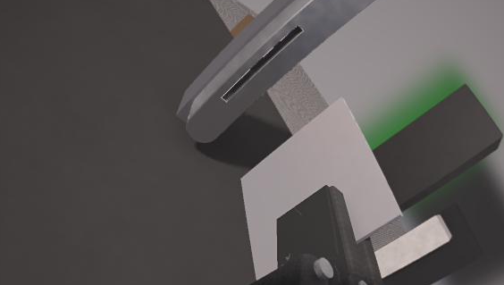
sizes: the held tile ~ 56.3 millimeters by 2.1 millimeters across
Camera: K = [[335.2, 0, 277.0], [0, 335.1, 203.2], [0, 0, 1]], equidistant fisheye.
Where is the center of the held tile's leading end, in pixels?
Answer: [288, 141]
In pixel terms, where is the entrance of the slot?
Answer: [260, 64]
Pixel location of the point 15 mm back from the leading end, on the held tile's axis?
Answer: [296, 167]
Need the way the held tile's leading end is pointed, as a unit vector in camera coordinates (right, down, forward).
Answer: [-0.18, -0.78, 0.59]
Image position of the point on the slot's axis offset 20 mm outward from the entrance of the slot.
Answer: [260, 79]
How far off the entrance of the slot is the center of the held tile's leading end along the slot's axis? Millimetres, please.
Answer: 57.2 mm
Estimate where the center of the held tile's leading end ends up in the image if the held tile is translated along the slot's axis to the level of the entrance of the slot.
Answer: [280, 82]
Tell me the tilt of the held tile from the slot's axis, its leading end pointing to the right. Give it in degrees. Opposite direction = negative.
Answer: -6
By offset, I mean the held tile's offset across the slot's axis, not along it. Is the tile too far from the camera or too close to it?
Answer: Too far from the camera, by 11.8 mm.
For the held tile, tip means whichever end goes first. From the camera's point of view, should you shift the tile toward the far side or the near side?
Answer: The near side
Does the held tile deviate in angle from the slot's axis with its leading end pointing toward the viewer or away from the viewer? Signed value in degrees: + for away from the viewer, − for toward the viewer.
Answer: -8
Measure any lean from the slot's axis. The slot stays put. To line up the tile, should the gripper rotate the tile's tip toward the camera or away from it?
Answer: Rotate the tip 8° away from the camera.
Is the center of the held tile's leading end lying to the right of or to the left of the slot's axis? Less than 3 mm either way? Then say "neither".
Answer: right
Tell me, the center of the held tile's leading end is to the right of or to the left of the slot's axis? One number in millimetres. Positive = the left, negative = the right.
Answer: -9.7
